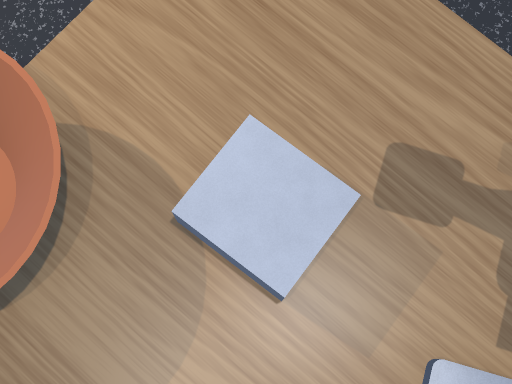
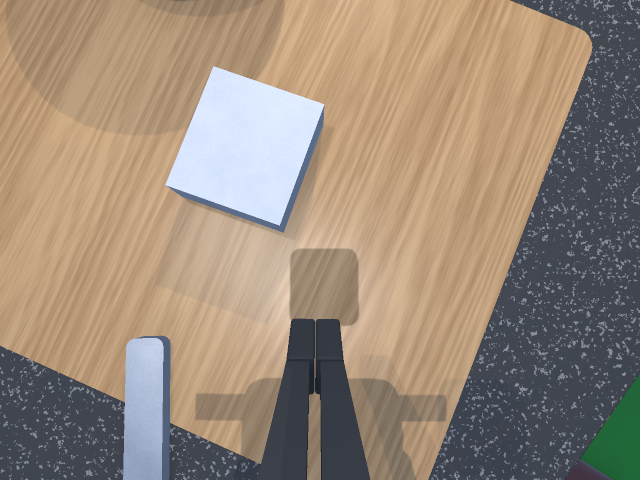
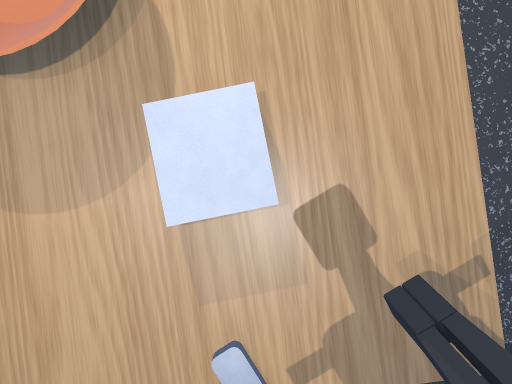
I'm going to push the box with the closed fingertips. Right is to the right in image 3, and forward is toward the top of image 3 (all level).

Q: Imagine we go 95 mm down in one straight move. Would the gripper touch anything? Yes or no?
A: No
